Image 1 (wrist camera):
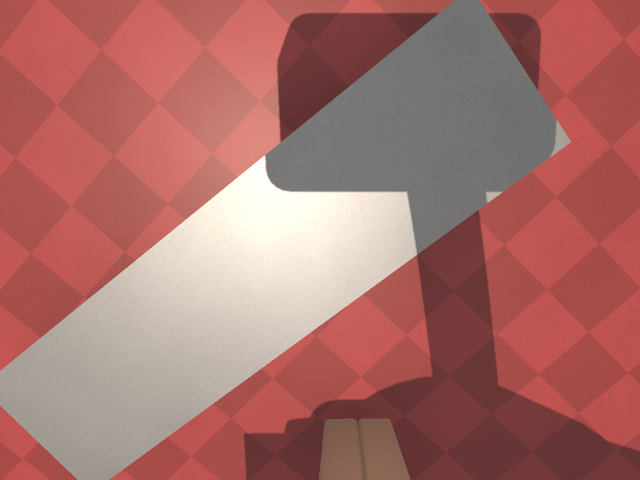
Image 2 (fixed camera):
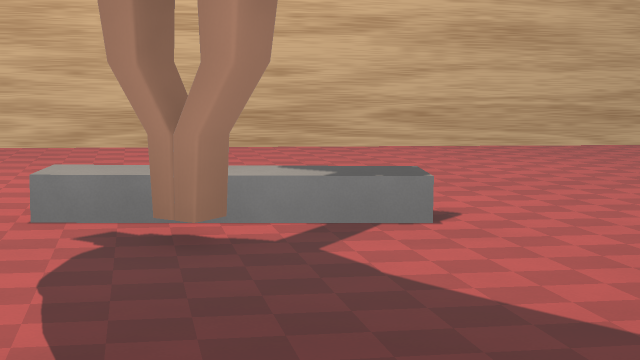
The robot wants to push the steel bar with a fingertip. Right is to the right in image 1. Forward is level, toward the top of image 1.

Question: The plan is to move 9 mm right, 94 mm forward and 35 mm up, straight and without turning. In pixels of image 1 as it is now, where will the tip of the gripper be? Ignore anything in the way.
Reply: (431, 119)

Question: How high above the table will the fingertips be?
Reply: 44 mm

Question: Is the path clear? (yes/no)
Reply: yes

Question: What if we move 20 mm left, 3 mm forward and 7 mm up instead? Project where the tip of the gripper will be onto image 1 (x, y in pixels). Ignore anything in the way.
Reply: (289, 452)

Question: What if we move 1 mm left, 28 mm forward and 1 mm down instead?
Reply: (354, 359)

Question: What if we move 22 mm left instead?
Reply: (285, 444)
